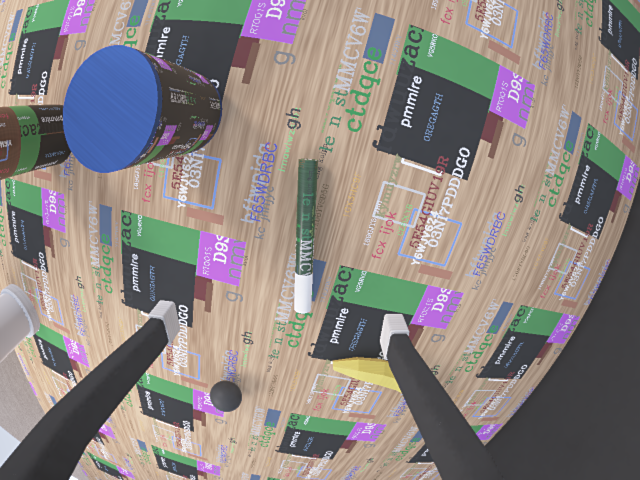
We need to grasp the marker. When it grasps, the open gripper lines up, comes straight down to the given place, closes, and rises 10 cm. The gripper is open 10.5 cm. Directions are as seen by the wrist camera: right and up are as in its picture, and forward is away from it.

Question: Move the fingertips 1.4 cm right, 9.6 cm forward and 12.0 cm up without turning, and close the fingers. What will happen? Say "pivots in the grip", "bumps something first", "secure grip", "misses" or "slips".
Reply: misses

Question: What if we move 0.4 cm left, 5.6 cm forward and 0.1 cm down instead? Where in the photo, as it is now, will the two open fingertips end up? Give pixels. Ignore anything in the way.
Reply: (208, 297) and (360, 305)

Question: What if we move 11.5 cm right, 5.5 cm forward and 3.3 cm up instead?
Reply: (381, 250) and (511, 254)

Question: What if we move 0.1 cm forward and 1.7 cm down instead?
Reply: (181, 346) and (379, 358)

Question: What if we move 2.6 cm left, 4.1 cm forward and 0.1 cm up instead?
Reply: (170, 297) and (327, 308)

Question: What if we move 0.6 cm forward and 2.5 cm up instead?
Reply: (180, 266) and (380, 276)

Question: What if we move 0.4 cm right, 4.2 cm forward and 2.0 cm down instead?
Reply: (212, 330) and (373, 338)

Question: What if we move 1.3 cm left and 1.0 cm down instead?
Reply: (159, 331) and (355, 346)

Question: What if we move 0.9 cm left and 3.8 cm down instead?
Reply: (170, 378) and (360, 394)
